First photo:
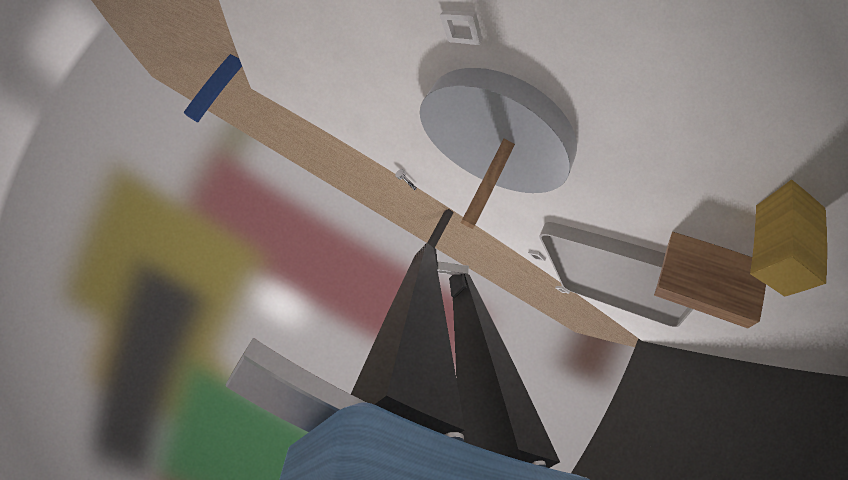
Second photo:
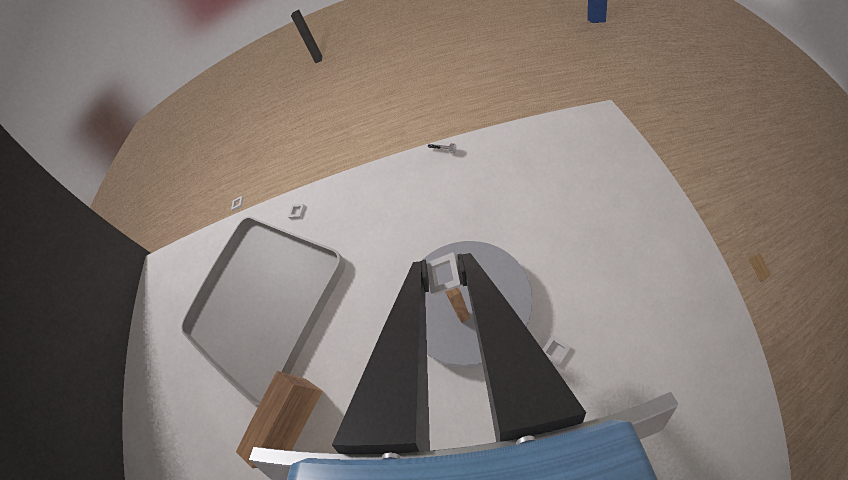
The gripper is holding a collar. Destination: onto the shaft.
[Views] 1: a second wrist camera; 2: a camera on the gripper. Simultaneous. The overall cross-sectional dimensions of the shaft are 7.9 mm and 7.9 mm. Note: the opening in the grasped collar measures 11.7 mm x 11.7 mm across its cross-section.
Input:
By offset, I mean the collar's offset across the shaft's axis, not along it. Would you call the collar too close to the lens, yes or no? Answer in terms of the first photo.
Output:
Yes

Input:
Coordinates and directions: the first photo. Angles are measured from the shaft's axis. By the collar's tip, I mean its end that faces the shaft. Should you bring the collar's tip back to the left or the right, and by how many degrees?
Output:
The right, 22.8°
